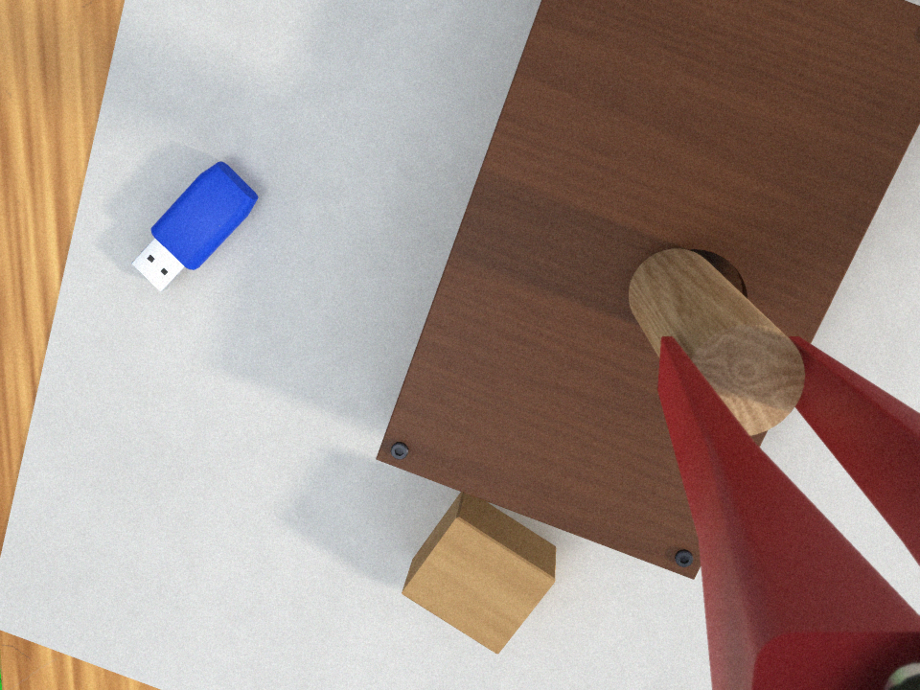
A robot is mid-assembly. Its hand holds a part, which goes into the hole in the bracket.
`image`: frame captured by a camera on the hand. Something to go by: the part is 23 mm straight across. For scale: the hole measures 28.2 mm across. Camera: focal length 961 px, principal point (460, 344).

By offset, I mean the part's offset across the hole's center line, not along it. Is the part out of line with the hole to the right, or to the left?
left

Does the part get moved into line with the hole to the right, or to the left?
right

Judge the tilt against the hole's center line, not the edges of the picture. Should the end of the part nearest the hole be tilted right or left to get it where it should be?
right

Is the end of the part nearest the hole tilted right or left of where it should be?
left

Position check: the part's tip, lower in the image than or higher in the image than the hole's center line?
Higher

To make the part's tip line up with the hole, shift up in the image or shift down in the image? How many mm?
3.0 mm down

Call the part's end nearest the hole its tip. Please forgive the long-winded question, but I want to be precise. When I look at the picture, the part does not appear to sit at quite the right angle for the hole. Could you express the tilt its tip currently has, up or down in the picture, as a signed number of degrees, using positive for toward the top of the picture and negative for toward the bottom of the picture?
+2.5°
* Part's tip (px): (673, 292)
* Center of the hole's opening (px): (691, 303)
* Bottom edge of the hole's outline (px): (687, 356)
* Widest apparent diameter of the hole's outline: 113 px
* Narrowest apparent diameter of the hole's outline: 105 px
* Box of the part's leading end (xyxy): [628, 248, 718, 335]
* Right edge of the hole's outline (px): (747, 304)
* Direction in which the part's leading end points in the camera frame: [0.00, -0.32, 0.95]
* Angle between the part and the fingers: 0.0°
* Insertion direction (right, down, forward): [0.11, -0.27, 0.96]
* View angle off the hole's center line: 15.1°
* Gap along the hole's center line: 1.5 mm
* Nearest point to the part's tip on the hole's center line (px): (691, 304)
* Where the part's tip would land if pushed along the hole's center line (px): (672, 291)
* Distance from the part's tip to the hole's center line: 5.7 mm
